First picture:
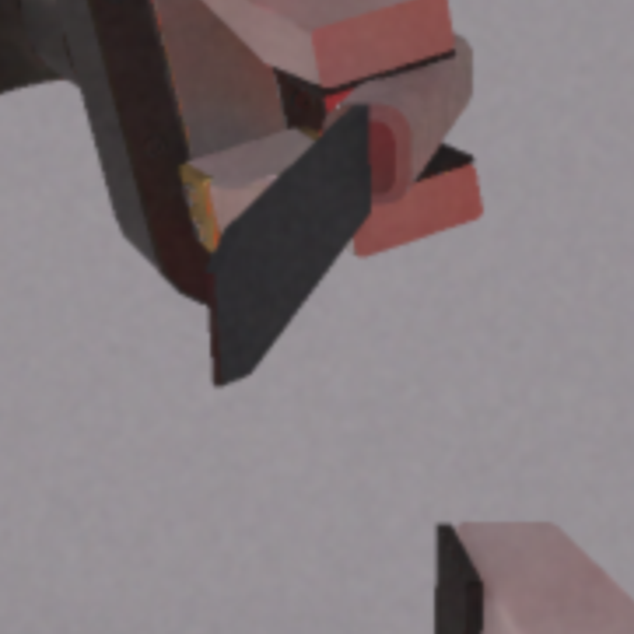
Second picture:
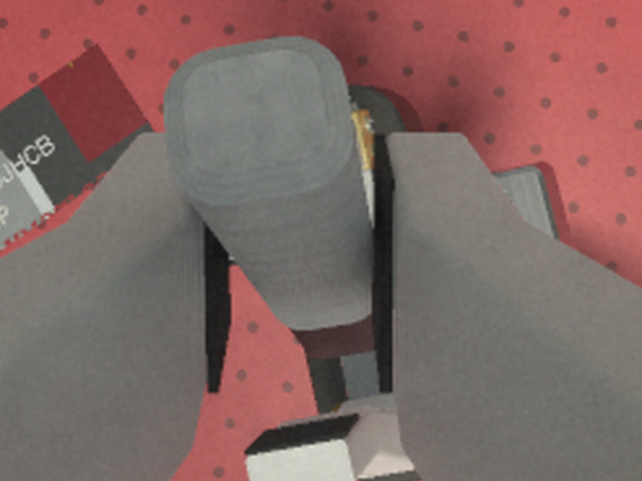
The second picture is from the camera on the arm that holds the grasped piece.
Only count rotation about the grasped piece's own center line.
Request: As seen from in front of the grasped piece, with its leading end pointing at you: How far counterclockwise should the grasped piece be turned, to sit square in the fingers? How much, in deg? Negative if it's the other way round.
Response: 8

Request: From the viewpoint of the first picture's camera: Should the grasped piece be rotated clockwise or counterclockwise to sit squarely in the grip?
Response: Counterclockwise
